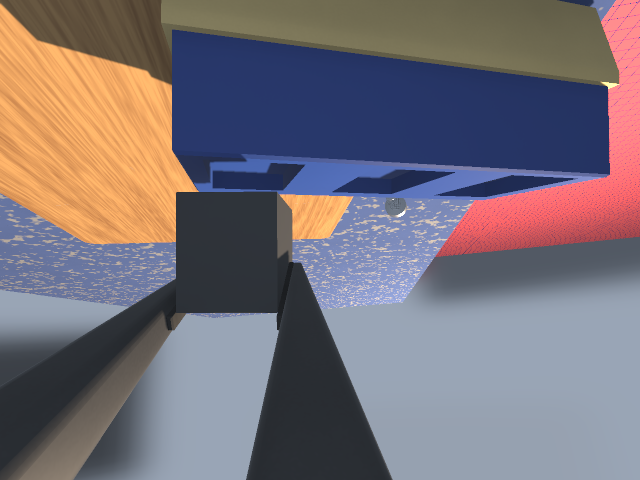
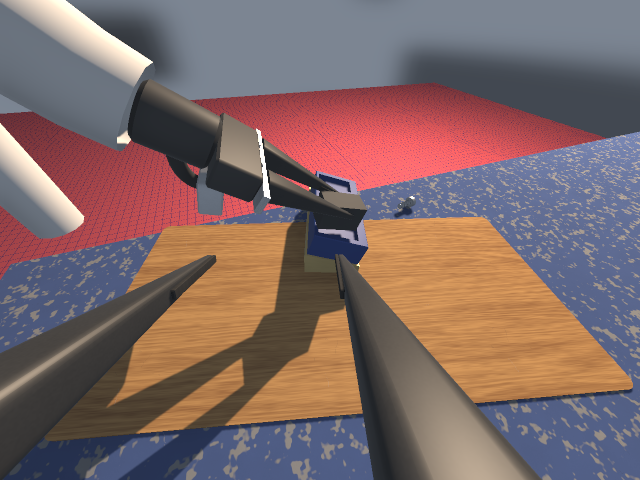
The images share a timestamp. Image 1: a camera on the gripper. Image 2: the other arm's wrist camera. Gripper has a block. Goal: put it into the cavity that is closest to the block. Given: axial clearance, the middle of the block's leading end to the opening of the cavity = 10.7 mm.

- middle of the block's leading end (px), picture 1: (245, 202)
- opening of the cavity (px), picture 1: (251, 178)
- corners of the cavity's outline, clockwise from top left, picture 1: (202, 159), (305, 164), (282, 190), (212, 188)
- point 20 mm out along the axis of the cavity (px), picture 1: (251, 229)
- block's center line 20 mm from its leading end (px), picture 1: (245, 258)
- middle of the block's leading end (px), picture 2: (334, 221)
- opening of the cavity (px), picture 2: (338, 228)
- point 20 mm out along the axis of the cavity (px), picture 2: (343, 216)
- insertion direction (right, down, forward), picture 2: [-0.29, 0.68, 0.68]
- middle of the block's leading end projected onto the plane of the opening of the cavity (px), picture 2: (331, 227)
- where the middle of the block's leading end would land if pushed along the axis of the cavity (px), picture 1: (245, 173)
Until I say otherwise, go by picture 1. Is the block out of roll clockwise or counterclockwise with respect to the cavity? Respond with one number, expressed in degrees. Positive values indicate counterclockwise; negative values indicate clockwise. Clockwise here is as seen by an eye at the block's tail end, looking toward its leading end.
14
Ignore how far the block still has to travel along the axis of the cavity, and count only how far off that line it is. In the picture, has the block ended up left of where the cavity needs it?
Yes
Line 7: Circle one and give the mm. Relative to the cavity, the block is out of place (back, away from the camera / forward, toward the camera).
Forward, toward the camera, 10 mm
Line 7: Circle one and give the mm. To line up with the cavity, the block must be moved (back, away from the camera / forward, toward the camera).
Back, away from the camera, 10 mm
